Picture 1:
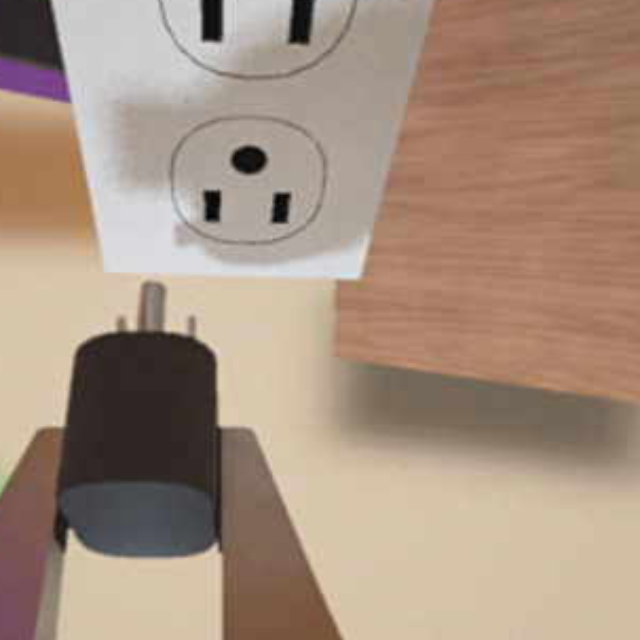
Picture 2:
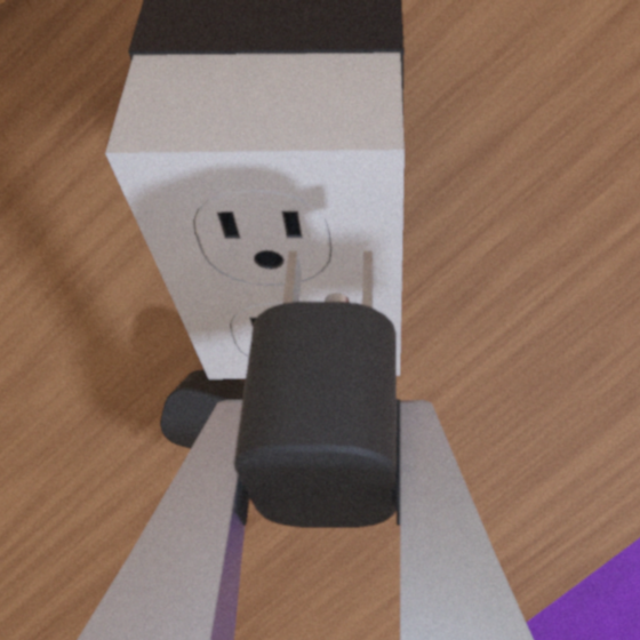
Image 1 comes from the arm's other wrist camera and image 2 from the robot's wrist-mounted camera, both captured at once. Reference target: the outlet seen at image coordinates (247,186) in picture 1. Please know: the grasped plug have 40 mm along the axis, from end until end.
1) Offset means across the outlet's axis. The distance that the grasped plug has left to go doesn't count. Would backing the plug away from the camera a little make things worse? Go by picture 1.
Yes

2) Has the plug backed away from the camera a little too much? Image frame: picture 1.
Yes

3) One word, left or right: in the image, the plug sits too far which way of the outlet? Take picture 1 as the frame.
left

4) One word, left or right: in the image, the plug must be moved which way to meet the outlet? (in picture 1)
right

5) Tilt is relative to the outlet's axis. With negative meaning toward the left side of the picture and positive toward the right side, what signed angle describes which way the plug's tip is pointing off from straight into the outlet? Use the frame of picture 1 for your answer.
-2°

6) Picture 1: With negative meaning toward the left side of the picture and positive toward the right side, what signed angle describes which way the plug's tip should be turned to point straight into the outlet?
+2°
